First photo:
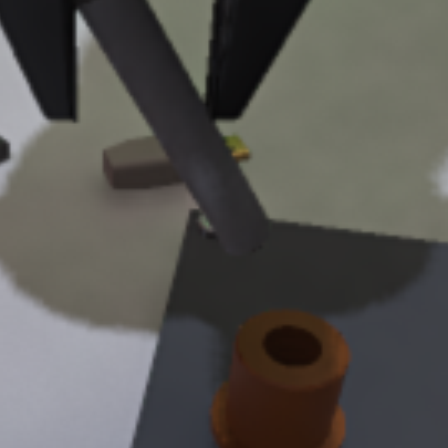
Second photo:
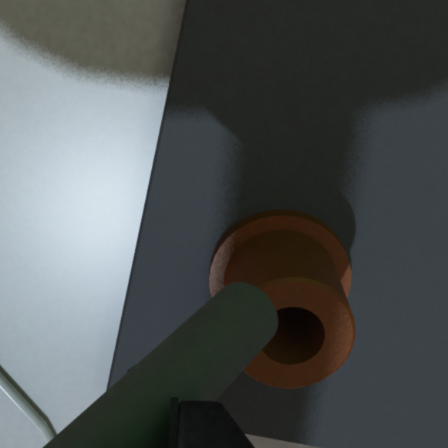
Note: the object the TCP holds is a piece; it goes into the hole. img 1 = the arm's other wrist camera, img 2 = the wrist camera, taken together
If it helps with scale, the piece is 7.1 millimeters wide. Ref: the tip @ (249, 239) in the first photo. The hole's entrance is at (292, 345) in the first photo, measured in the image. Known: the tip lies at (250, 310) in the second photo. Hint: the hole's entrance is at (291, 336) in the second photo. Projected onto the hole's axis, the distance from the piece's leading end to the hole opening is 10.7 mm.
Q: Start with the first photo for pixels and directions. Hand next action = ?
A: Swing the piece's tail end 29° to the right and 9° away from the viewer, pivoting on its tip. Shift the piece 8 mm to the right and 8 mm toward the viewer. Then push it straight in.
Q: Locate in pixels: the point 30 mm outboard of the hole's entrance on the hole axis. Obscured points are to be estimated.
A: (331, 158)
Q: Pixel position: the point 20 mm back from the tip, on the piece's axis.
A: (185, 129)
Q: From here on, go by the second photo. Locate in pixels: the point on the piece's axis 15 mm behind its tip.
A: (174, 384)
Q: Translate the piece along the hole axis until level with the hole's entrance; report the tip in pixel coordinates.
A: (244, 264)
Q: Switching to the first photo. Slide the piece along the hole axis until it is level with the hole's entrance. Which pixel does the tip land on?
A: (241, 298)
